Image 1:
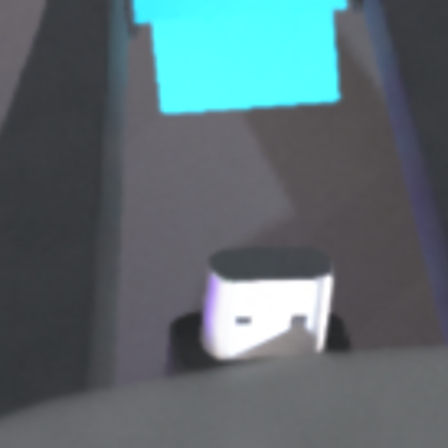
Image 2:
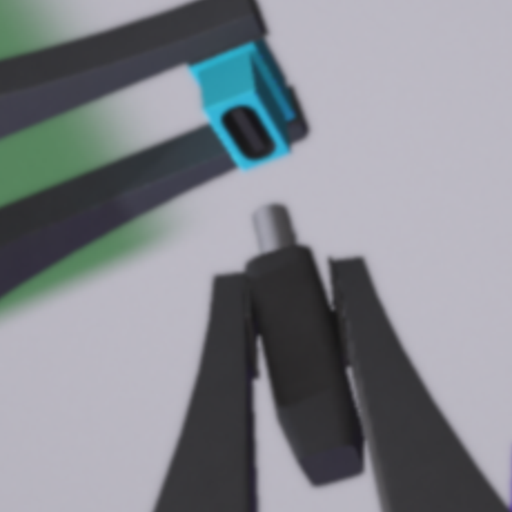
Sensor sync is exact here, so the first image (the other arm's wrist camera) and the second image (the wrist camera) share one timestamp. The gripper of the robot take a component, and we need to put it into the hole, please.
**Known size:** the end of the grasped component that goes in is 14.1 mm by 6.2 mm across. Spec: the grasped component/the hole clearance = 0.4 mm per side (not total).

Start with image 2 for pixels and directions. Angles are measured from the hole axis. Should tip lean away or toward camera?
away
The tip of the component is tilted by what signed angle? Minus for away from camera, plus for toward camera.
+10°
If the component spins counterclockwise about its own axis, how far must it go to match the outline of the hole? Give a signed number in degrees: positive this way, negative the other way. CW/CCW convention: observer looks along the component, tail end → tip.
+9
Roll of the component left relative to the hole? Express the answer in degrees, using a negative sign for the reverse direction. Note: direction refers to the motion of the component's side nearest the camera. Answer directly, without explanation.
-9
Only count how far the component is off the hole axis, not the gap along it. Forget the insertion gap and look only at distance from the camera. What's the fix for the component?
Move it away from the camera.
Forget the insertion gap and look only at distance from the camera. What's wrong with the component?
Too close to the camera.
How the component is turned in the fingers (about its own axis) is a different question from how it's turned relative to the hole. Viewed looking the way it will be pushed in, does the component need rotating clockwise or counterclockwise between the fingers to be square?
clockwise
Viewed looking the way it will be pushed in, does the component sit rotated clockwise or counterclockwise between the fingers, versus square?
counterclockwise
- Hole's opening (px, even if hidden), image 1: [251, 83]
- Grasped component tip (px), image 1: [271, 263]
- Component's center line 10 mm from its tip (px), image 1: [262, 339]
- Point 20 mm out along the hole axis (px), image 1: [267, 247]
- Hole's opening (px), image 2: [248, 133]
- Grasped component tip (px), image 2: [274, 225]
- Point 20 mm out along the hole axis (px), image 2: [261, 214]
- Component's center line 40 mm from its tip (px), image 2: [329, 456]
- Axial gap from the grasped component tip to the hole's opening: 0.024 m
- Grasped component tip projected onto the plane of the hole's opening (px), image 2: [259, 129]
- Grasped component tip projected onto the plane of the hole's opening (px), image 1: [253, 73]
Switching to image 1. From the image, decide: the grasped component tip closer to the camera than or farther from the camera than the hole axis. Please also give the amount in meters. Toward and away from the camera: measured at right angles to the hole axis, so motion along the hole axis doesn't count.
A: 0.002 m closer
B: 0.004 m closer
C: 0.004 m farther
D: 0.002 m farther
D
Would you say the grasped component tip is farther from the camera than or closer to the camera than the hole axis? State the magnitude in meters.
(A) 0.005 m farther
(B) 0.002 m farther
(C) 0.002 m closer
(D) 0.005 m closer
B
